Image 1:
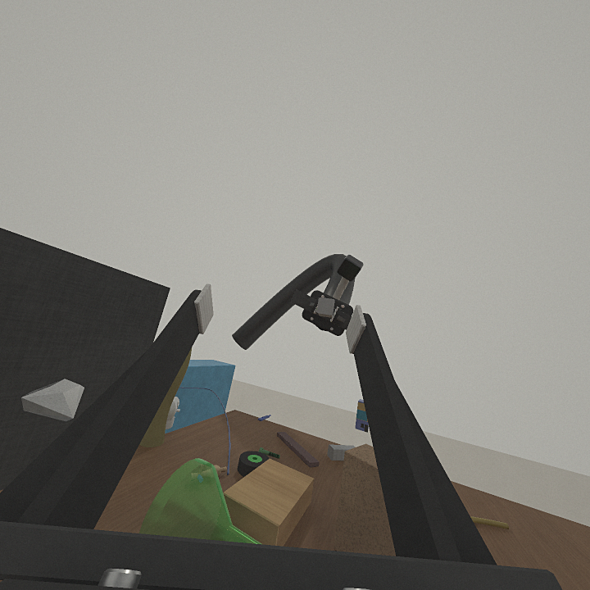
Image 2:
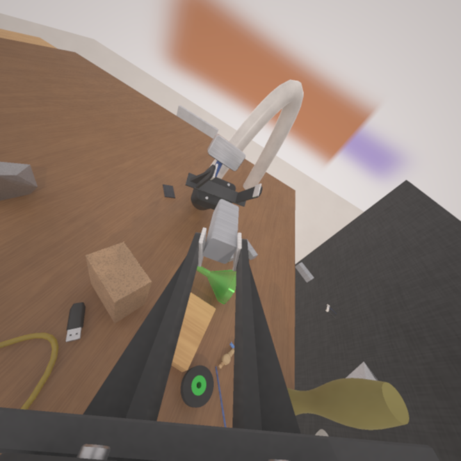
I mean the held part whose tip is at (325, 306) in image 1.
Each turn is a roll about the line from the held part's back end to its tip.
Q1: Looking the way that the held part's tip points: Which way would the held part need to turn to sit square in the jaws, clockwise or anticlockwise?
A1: anticlockwise
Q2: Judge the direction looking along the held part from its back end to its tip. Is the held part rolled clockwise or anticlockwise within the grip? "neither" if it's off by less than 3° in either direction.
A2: clockwise
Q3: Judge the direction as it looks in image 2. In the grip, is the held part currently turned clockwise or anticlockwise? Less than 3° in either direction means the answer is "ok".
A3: clockwise
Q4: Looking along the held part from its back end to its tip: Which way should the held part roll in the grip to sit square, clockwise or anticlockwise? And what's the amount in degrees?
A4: anticlockwise, 18°
